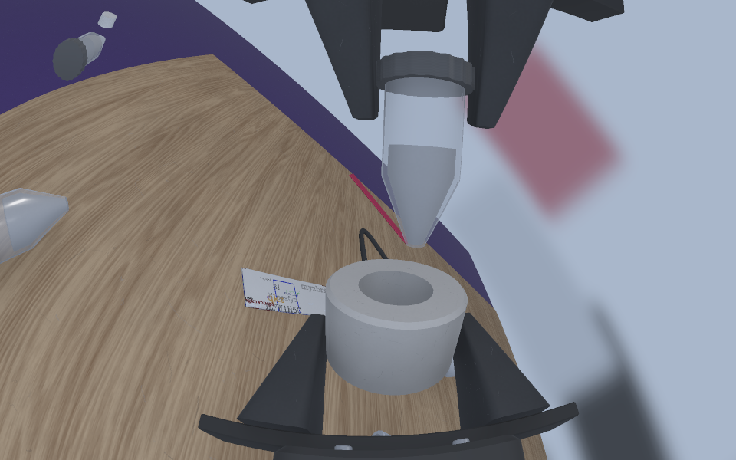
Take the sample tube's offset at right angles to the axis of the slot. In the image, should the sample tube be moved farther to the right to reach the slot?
No

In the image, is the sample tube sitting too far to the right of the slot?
Yes

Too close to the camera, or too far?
Too close.
